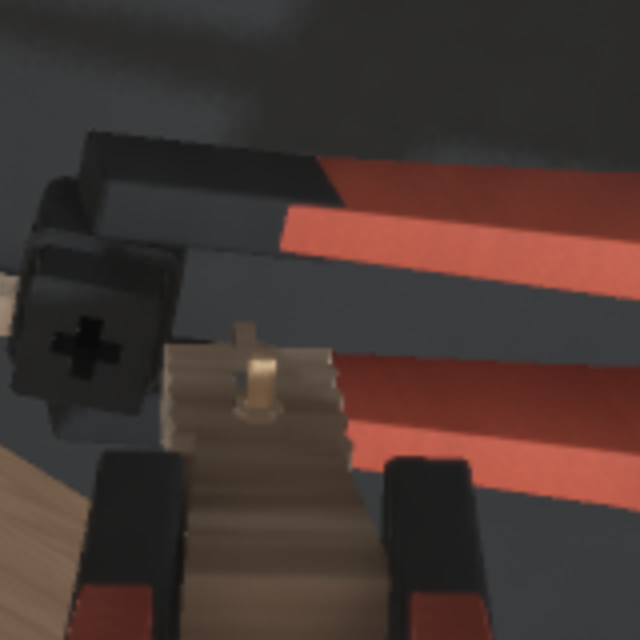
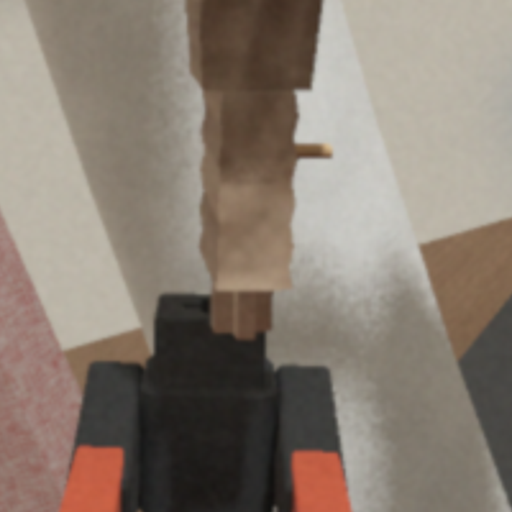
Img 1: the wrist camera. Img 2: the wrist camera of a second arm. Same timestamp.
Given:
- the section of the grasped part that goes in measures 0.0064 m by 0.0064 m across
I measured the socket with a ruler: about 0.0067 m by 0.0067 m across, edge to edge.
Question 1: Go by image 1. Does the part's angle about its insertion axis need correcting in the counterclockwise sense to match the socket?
No.

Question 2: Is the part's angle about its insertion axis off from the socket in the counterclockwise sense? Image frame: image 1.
Yes.

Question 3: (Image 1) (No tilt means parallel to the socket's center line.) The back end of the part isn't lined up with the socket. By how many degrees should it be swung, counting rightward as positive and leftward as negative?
-5°

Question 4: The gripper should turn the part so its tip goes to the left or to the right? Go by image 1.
So the tip goes to the right.

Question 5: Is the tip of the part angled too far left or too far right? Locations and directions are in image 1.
Too far left

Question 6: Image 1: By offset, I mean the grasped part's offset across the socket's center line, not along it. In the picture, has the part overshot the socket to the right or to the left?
It has overshot to the right.

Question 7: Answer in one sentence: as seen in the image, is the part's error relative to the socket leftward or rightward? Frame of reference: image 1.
Its error is rightward.

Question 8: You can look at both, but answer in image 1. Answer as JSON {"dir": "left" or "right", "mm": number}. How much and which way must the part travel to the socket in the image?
{"dir": "left", "mm": 14.8}

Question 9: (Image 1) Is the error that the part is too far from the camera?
No

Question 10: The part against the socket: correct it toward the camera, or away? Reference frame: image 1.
away
